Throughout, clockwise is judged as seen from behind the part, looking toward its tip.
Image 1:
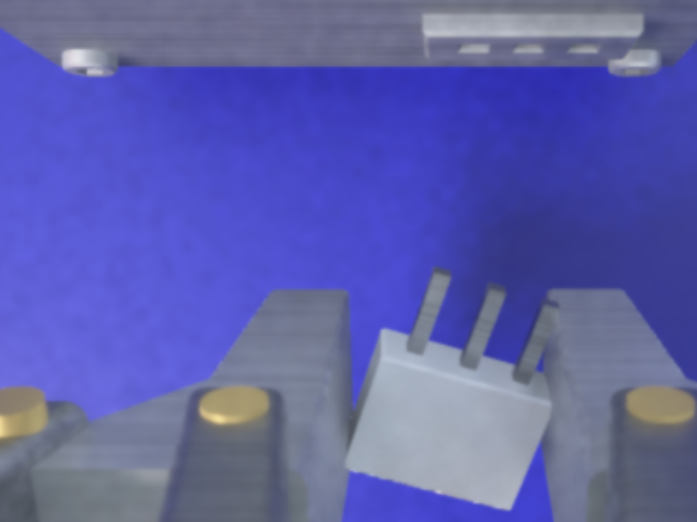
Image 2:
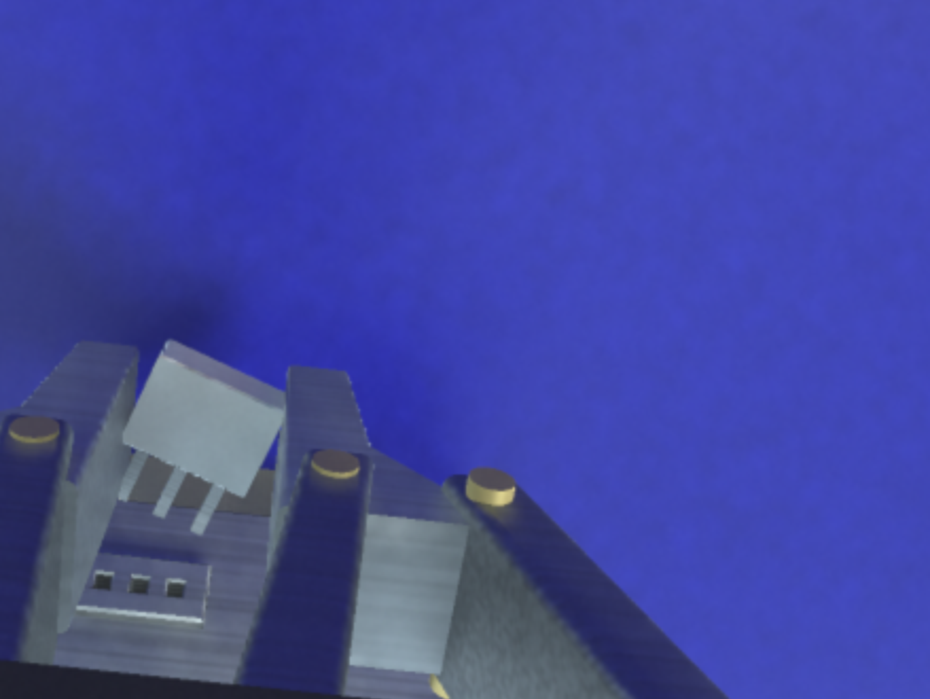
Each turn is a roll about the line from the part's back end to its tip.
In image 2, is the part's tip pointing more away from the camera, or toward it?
Away
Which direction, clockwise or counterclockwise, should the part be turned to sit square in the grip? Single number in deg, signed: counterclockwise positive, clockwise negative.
2
